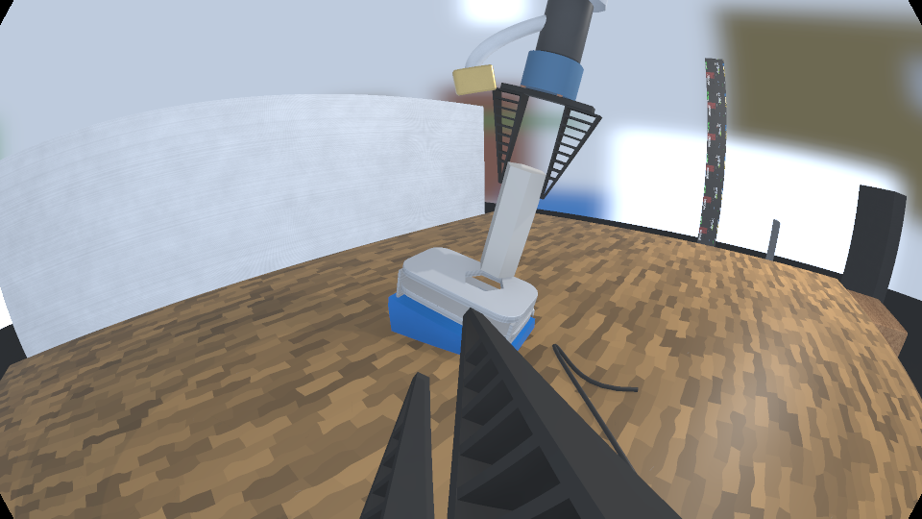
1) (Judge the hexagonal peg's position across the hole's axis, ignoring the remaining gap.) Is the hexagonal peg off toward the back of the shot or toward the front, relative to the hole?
Toward the back
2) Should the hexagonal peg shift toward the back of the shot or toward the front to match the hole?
Toward the front
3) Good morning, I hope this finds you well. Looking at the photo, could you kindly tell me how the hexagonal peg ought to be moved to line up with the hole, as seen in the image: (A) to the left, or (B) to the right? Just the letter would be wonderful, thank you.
A
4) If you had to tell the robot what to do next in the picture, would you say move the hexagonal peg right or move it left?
I'd say move it left.
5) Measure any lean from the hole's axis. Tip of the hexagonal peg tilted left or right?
Left
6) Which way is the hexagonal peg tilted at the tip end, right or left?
Left
